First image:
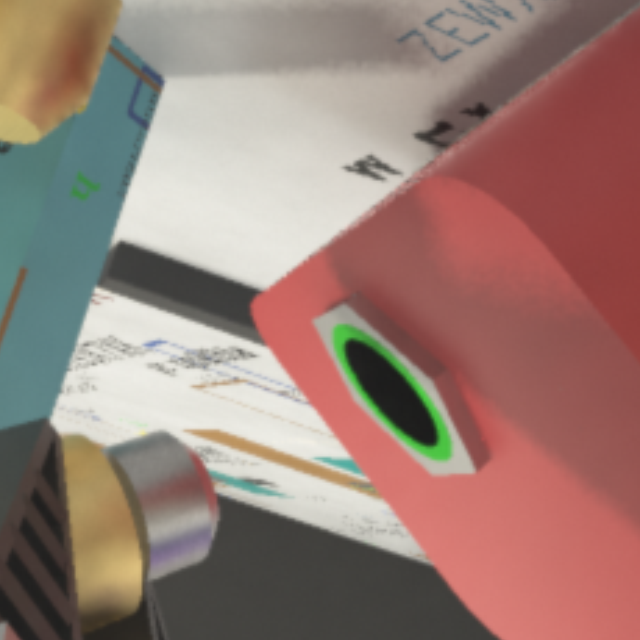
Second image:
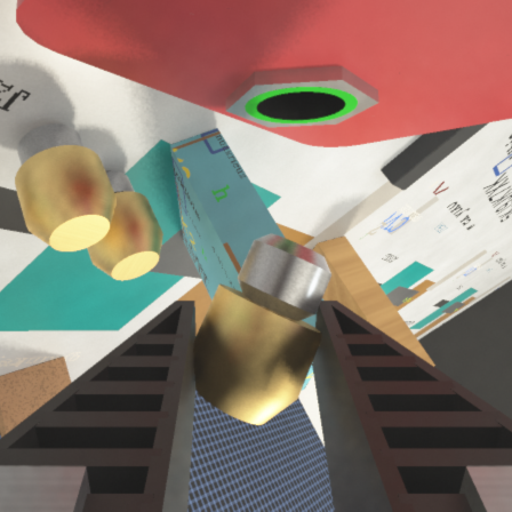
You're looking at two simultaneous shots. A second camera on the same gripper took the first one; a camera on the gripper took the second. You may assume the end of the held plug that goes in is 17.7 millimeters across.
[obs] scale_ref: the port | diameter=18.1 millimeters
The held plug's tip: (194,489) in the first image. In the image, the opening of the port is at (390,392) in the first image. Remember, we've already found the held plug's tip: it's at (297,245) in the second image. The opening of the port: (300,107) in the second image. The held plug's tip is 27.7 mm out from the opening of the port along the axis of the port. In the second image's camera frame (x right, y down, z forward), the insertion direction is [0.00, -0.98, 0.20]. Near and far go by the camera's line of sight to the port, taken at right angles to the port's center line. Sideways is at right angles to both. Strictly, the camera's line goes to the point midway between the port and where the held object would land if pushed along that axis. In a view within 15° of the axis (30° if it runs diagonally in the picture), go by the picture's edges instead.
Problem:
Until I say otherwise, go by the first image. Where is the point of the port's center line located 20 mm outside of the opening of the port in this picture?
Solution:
(278,487)
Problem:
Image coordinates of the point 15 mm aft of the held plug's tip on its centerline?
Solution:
(92,526)
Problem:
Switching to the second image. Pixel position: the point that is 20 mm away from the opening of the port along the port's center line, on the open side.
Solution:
(303,203)
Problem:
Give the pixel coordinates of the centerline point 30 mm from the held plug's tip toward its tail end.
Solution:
(239,382)
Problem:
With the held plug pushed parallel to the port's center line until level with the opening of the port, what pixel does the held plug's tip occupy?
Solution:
(293,120)
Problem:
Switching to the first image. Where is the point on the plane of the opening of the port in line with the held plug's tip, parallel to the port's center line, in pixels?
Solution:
(347,362)
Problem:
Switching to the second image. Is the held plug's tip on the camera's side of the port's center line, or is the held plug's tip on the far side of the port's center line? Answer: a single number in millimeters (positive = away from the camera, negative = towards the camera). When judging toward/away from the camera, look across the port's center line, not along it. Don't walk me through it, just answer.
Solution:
+9.0
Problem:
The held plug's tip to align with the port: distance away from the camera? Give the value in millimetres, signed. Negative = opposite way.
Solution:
-9.0
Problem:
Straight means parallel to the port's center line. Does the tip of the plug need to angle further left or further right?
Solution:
Further left
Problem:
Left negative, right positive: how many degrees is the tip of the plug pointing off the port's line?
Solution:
24°
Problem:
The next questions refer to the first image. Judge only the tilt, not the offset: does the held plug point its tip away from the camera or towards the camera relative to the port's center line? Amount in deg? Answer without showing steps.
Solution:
Away, 17 deg
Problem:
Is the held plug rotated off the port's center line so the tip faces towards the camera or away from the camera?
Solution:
Away
